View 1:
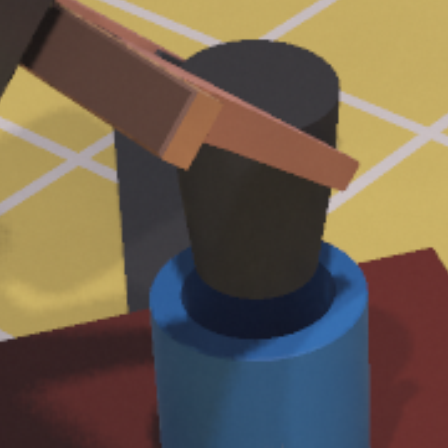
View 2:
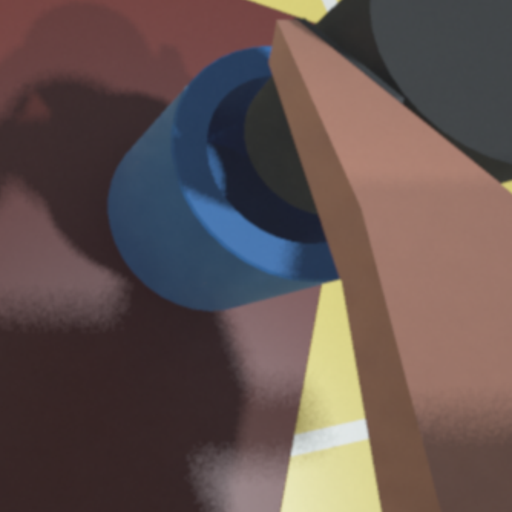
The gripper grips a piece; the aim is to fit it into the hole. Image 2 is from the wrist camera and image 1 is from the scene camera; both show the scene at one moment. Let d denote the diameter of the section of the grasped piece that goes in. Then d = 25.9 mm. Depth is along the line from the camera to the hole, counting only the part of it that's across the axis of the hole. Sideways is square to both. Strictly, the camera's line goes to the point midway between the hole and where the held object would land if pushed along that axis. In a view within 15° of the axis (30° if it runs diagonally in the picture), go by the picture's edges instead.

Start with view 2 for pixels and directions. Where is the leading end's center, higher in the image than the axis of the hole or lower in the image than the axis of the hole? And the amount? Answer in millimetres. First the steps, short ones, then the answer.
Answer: Leading end at [315, 143], hole at [293, 155]
Gap along the axis ≈ 7.0 mm
Pushed straight in, it lands at [293, 156]
Its miss has a component of 1.0 px toward the bottom of the picture
Scale that way ≈ 6.89 px/mm
Offset = 1.0 / 6.89 = 0.1 mm
Answer: lower, 0.1 mm

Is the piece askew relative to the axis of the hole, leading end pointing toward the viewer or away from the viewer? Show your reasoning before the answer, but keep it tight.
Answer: Leading end at [315, 143]
30 mm back along its center line: [457, 62]
If it were straight, that would be at [443, 63]
The difference has a component of 11.1 px away from the viewer
At about 7.63 px/mm, that's 11.1 / 7.63 = 1.5 mm
Its back end leans asin(1.5 / 30) = 3° that way, so its leading end points toward the viewer
Answer: toward
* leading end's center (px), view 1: [256, 259]
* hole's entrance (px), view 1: [258, 291]
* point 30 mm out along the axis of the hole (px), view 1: [251, 148]
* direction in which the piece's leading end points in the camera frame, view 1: [-0.04, 0.78, 0.62]
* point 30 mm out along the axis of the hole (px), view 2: [406, 84]
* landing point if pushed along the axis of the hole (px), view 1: [257, 291]

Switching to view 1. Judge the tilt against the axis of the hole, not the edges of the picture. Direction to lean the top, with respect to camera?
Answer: Away from the camera.
